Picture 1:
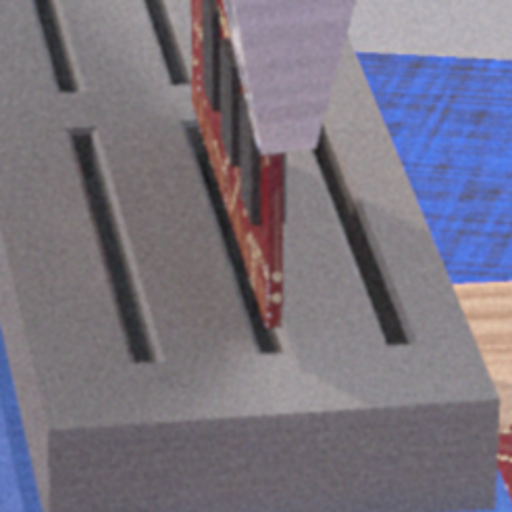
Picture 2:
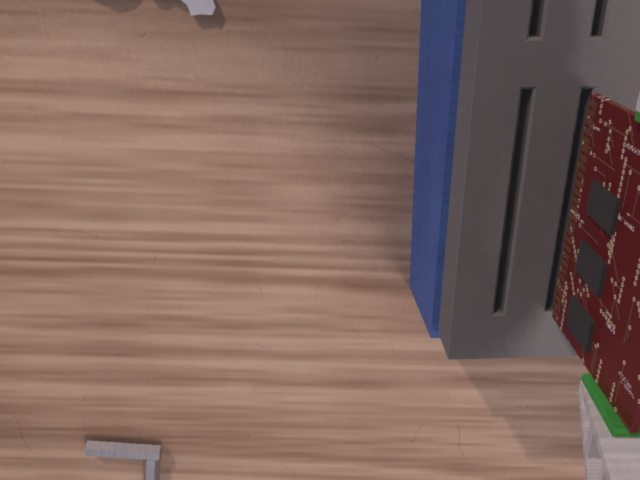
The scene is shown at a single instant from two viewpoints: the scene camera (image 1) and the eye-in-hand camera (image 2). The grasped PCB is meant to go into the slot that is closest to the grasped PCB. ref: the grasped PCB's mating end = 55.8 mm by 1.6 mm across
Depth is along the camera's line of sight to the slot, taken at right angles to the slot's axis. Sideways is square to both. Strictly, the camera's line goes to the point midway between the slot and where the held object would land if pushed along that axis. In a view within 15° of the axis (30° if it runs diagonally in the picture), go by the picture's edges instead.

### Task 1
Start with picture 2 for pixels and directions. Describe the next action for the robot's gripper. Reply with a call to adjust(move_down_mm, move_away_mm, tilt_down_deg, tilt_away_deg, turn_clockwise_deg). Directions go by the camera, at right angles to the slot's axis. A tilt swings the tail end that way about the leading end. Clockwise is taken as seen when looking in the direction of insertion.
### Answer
adjust(0.1, -0.2, -1, 0, 0)
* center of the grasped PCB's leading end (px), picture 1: [234, 211]
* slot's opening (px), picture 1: [232, 230]
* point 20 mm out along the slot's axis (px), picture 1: [234, 63]
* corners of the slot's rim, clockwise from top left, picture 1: [186, 122], [206, 121], [284, 349], [261, 351]
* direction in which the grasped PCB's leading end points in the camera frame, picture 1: [0.08, 0.86, 0.50]
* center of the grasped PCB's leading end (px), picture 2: [572, 213]
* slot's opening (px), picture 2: [568, 209]
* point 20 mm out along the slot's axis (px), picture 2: [605, 245]
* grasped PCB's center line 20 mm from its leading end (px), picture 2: [610, 251]
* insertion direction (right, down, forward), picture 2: [-0.04, -0.42, 0.91]
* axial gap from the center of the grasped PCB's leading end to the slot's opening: 2 mm
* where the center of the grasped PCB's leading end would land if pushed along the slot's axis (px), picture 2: [568, 209]
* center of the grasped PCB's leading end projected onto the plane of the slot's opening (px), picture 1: [234, 230]
